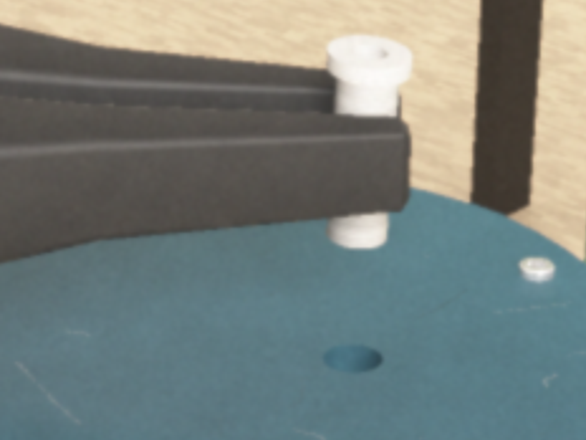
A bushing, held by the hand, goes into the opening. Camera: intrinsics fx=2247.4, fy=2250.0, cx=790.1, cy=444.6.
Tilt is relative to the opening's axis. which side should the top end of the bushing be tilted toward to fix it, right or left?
left
